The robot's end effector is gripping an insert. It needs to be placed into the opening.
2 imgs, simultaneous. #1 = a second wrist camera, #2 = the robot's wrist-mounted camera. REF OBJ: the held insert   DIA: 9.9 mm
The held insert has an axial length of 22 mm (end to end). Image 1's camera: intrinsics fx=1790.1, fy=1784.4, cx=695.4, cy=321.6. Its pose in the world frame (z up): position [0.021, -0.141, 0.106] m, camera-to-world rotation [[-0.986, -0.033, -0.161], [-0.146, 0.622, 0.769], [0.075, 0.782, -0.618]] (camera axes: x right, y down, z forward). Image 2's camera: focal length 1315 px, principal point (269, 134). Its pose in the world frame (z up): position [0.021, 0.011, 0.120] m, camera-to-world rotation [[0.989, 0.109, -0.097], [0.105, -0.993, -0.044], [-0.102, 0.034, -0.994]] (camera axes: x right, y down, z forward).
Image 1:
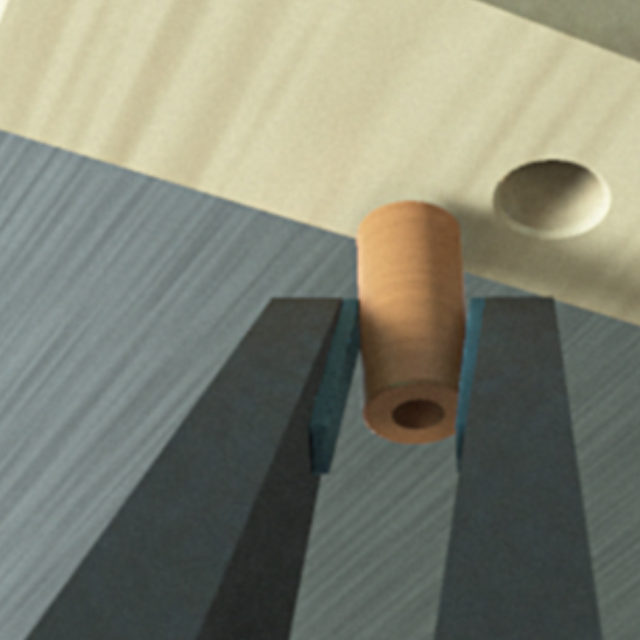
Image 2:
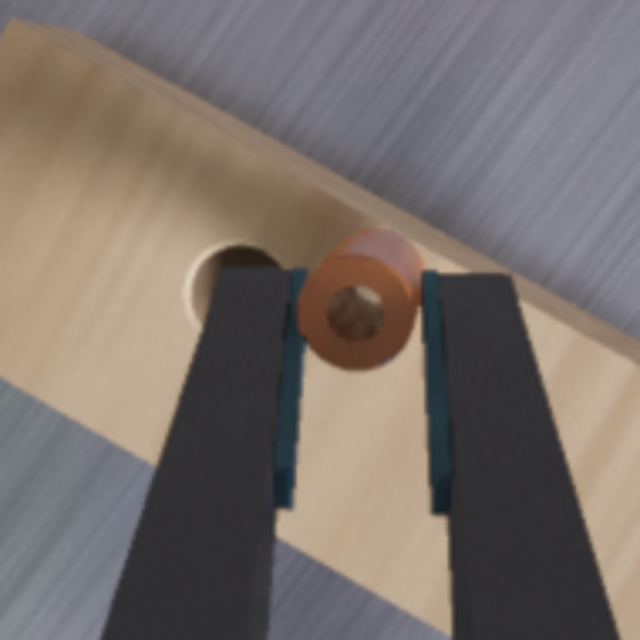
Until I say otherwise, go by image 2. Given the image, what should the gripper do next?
Tilt the insert's tail end 3.4° to the right, pivoting on its tip. Move the insert 14 mm to the left and 2 mm toward the bottom of the picture. Then slide it straight in.
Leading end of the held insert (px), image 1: (409, 234)
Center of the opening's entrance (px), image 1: (551, 199)
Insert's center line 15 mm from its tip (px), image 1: (415, 356)
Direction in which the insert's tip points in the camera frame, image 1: [-0.13, -0.78, 0.61]
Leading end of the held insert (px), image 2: (376, 277)
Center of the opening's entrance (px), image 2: (239, 296)
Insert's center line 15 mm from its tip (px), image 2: (362, 301)
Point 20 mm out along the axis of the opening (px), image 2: (211, 331)
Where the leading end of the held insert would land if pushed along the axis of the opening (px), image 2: (376, 275)
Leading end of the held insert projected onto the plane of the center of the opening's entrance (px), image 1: (409, 220)

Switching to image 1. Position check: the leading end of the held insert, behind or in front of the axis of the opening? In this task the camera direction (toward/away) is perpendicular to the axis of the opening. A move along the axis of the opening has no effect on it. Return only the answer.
Behind

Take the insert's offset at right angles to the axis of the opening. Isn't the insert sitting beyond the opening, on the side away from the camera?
Yes

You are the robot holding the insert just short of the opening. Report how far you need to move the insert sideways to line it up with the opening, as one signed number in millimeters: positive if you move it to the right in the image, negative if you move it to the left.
+14 mm
